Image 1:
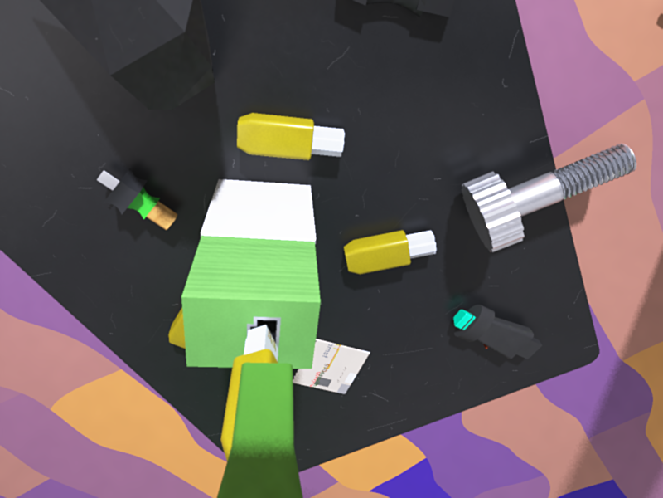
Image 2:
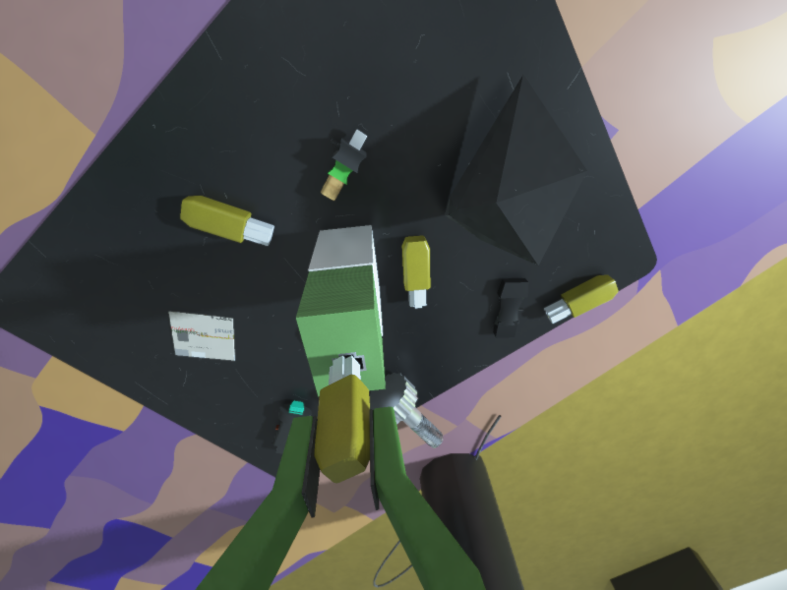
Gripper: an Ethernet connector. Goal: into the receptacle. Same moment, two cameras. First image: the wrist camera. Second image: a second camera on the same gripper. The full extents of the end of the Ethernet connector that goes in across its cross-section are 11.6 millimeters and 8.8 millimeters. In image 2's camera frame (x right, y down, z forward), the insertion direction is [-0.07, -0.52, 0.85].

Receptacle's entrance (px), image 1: x=266, y=332
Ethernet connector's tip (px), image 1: x=263, y=339
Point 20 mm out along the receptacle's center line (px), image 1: x=263, y=376
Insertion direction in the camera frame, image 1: [-0.07, -0.52, 0.85]
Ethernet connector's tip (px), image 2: x=344, y=365
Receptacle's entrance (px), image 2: x=349, y=364
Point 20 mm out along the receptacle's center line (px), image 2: x=347, y=398
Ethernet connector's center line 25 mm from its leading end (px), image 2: x=344, y=409
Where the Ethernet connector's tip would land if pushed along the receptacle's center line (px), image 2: x=344, y=363
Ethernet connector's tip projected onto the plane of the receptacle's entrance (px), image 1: x=263, y=336

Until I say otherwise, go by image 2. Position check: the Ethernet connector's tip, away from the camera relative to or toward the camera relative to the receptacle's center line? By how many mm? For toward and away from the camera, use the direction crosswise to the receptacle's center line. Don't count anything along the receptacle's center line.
Toward, 1 mm

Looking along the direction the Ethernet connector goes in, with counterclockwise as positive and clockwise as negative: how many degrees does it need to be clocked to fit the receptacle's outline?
-23.9°

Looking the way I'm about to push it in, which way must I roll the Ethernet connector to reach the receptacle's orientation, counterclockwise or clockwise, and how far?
Clockwise, 23.9°.

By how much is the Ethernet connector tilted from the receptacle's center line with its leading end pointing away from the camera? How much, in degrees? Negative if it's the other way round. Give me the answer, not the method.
1.1
